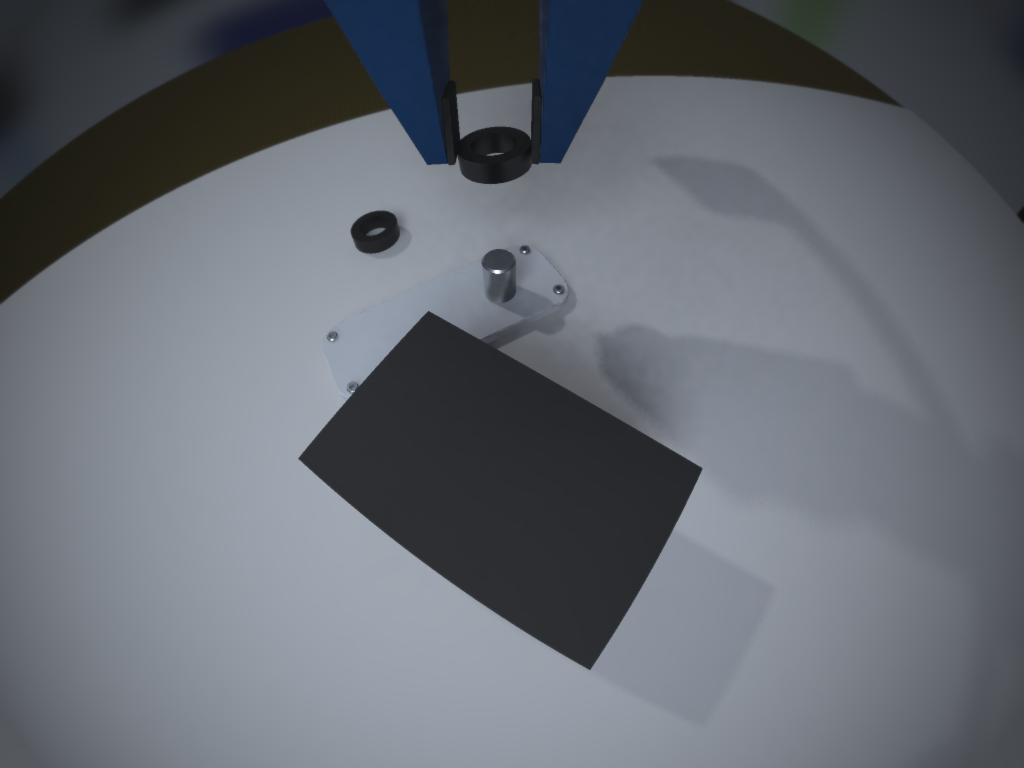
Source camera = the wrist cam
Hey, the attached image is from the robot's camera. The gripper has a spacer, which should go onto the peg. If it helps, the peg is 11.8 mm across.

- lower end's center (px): (496, 164)
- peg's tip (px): (498, 259)
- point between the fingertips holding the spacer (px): (494, 152)
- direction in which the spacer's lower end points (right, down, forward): [0.08, 0.47, 0.88]
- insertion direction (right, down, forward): [0.01, 0.48, 0.88]
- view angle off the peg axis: 45°
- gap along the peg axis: 35.1 mm
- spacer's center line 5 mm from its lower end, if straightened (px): (495, 150)
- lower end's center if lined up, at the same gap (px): (495, 174)
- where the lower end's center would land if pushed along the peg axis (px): (499, 247)
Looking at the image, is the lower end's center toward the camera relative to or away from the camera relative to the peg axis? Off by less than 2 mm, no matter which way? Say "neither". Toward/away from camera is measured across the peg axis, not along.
away
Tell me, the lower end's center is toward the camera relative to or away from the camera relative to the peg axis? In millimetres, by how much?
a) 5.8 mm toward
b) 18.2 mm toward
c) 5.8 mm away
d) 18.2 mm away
c
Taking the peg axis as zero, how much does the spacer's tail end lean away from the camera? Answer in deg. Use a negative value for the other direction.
0
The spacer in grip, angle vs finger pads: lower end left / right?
right
